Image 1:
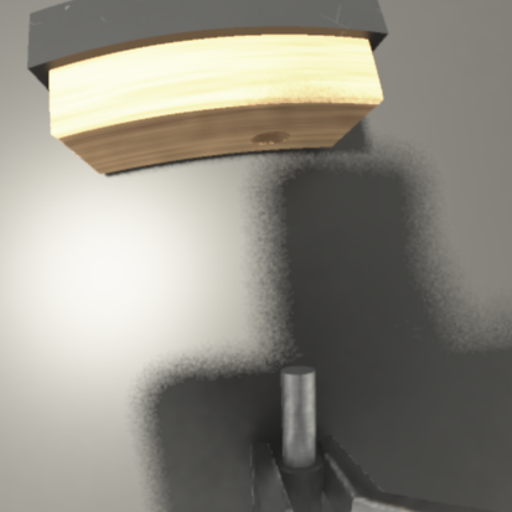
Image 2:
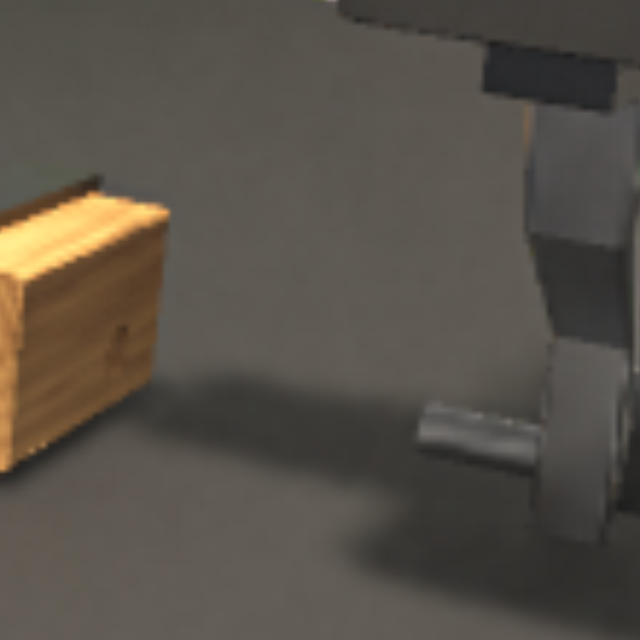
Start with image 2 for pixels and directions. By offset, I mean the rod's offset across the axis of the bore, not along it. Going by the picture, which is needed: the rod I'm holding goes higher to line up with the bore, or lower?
higher
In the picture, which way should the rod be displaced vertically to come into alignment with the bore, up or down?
Up
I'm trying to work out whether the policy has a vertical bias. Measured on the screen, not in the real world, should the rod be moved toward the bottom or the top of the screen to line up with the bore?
Top
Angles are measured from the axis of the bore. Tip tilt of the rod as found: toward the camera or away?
As found, the tip is tilted 4° away from the camera.
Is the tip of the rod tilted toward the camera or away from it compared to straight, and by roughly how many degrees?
Away from the camera, 4°
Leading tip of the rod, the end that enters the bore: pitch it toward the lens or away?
Toward the lens
